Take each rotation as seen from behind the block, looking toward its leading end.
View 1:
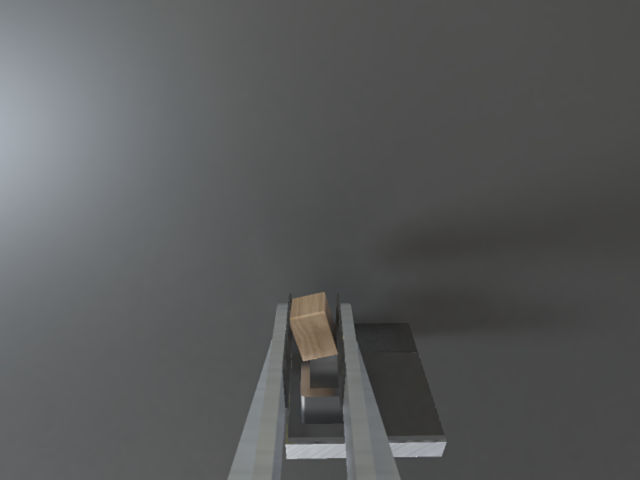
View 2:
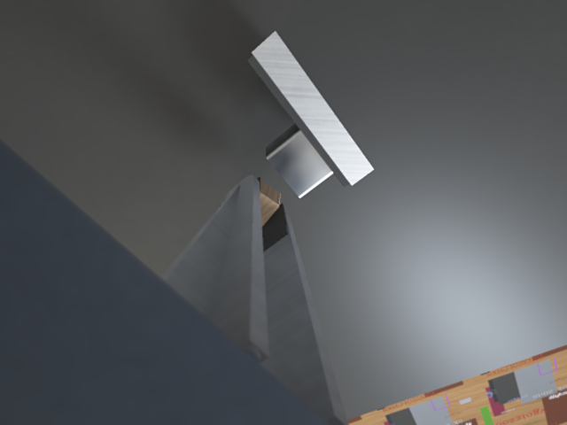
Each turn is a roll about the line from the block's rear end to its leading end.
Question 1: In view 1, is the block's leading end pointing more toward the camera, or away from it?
Away
